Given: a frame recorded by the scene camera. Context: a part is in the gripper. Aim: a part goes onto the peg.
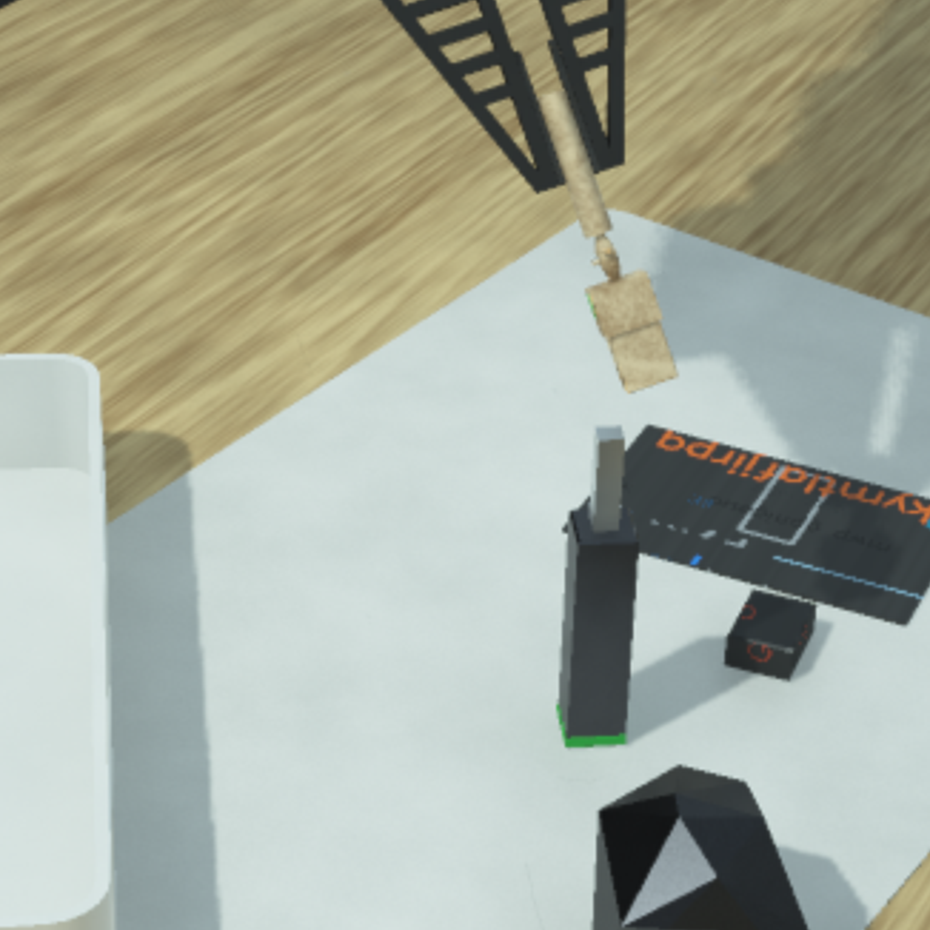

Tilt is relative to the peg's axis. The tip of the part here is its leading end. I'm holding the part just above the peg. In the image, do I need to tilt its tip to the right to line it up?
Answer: No
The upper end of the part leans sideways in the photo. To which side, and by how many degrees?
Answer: Left, 23°
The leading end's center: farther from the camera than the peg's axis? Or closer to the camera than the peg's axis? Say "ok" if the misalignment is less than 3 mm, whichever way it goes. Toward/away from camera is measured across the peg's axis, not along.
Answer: Farther
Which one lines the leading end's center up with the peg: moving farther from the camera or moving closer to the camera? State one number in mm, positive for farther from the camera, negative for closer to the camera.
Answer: -6
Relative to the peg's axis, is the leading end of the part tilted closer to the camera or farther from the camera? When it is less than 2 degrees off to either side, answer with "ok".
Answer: Closer
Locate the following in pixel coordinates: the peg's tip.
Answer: [609, 432]
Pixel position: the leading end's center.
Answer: [651, 383]
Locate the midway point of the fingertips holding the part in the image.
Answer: [579, 178]
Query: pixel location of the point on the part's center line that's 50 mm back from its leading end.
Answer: [567, 142]
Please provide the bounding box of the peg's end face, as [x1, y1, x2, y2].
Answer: [594, 425, 625, 440]
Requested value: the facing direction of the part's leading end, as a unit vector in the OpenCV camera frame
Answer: [0.31, 0.93, 0.20]
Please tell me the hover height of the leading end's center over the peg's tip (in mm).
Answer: 8 mm
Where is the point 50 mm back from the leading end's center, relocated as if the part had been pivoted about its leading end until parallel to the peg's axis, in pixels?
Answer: [667, 154]
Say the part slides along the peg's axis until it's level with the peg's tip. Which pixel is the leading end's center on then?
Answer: [648, 419]
